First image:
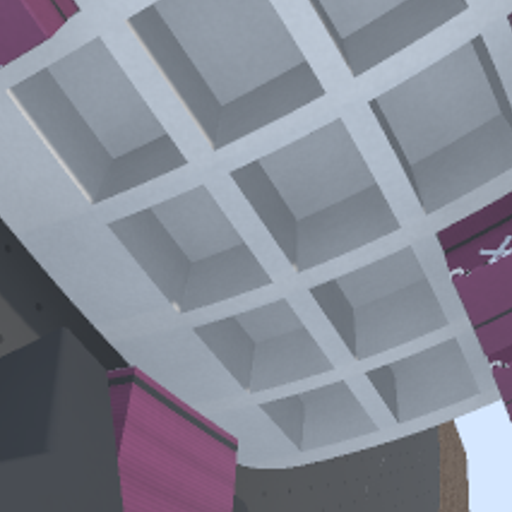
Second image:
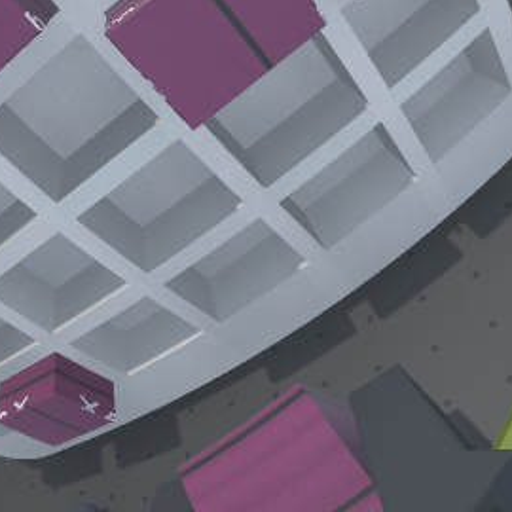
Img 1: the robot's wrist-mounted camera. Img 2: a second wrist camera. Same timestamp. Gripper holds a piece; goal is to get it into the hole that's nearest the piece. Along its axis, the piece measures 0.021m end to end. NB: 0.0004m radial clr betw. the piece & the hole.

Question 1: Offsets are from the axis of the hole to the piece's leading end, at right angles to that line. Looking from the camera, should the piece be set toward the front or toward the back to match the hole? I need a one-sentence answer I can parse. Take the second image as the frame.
It should be set toward the front.
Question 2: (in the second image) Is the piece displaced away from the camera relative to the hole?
Yes
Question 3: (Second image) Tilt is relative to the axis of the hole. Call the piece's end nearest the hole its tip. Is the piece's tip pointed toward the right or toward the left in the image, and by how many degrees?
Toward the left, 9°
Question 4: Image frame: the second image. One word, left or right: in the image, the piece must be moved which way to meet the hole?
right
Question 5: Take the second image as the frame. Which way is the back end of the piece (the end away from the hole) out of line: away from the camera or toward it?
Toward it
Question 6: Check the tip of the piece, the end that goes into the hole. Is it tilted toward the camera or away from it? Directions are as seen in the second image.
Away from it
